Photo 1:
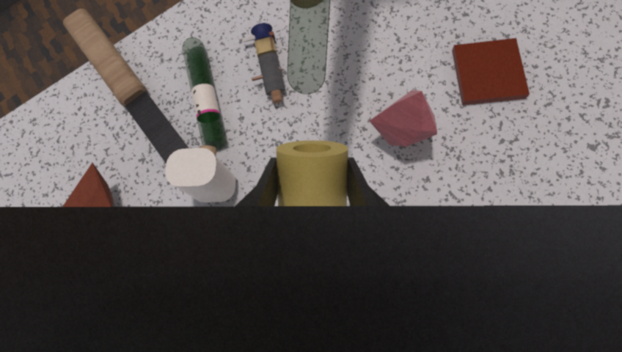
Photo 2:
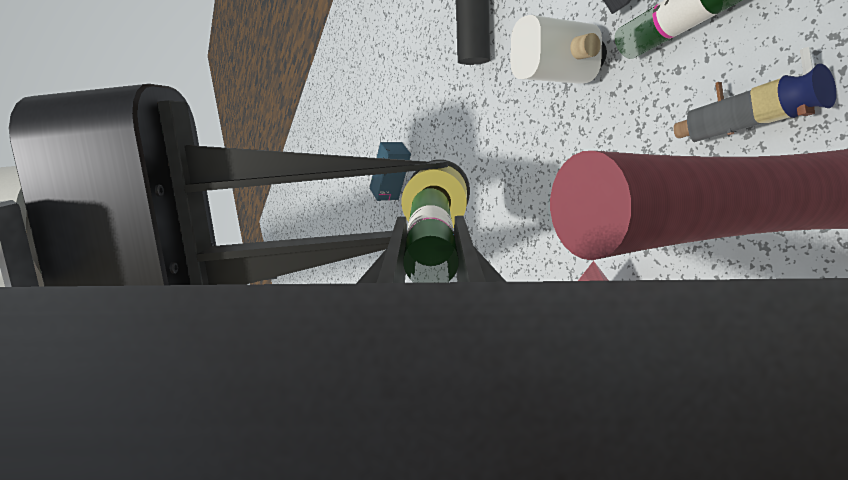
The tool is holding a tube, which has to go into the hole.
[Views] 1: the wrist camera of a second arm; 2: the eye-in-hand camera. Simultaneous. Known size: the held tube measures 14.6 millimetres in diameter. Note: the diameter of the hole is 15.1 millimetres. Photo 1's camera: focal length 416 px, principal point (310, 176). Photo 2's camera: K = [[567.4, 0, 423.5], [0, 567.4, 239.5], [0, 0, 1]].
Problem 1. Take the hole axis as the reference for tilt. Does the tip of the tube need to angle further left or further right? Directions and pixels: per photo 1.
Further right
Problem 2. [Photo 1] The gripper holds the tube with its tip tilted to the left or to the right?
The tip is tilted to the left.
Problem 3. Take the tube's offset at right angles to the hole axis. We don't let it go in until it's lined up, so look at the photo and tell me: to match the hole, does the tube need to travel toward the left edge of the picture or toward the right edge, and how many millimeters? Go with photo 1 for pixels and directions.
Toward the right edge, 2.5 mm
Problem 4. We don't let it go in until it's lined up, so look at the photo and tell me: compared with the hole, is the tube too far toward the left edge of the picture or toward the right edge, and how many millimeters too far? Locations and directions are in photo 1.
Toward the left edge, 2.5 mm
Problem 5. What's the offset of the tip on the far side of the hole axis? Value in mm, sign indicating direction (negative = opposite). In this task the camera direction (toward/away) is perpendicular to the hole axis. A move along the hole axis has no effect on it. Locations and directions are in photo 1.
0.1
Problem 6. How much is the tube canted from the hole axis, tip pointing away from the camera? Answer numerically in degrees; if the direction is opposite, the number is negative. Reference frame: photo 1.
-4
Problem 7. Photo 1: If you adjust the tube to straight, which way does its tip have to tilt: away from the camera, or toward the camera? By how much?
Away from the camera, 4 degrees
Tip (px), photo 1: (305, 94)
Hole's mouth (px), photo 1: (312, 147)
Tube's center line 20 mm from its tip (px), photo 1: (308, 39)
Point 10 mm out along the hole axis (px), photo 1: (311, 122)
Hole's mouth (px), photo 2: (433, 202)
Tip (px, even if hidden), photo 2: (430, 203)
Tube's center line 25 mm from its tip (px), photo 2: (430, 217)
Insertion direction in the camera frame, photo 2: [0.08, -0.20, 0.98]
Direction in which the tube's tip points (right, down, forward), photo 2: [0.01, -0.26, 0.97]
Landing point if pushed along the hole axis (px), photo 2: (433, 196)
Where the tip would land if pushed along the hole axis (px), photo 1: (305, 147)
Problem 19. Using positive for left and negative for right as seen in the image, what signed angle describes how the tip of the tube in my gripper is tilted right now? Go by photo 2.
4°
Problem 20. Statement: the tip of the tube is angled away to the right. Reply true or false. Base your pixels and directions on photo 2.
false
